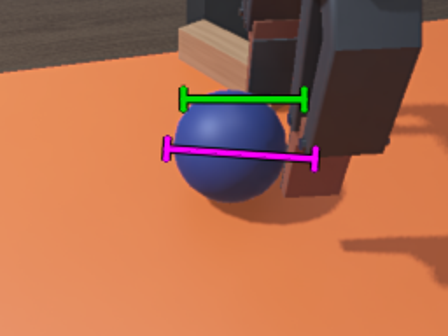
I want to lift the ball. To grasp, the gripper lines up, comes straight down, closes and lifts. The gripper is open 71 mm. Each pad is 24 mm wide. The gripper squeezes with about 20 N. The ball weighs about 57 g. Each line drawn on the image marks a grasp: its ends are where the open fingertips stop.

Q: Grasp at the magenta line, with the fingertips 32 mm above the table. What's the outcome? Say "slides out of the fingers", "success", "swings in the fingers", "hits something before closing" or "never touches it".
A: success
